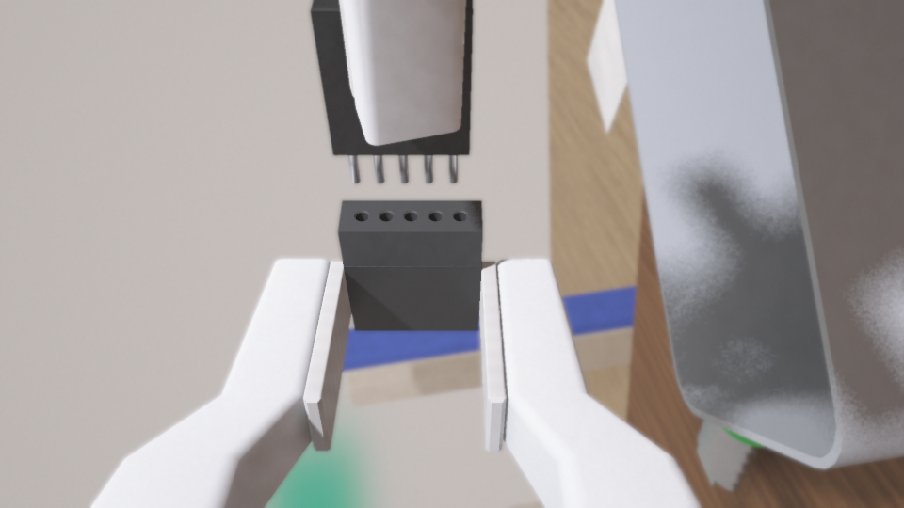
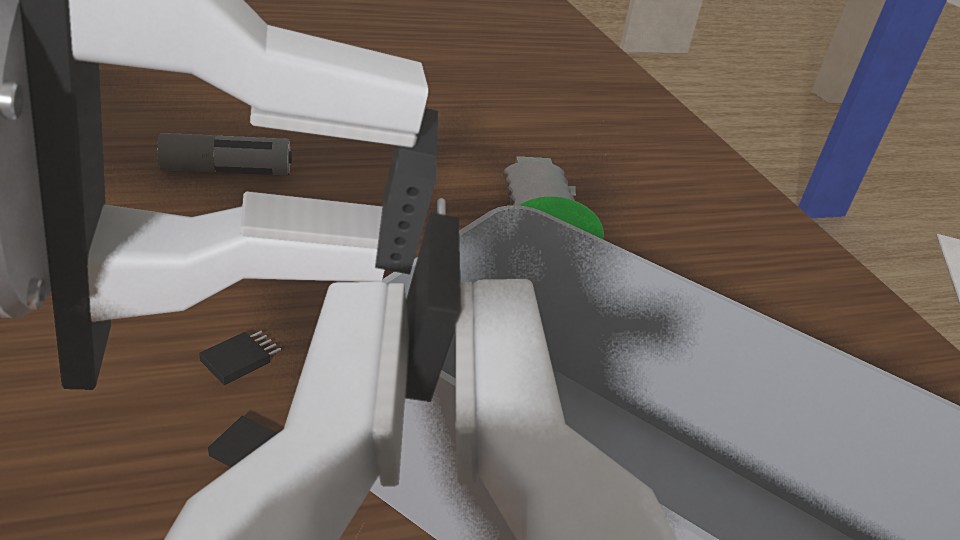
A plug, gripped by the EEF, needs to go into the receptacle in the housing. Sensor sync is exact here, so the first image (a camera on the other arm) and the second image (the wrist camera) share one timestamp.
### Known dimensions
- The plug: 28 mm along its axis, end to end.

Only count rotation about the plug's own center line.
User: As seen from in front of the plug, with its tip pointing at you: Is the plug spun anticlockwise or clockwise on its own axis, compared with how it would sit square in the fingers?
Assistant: anticlockwise
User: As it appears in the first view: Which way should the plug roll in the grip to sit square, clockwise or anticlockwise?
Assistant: anticlockwise
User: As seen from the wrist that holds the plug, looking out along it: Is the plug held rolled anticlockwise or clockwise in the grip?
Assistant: clockwise
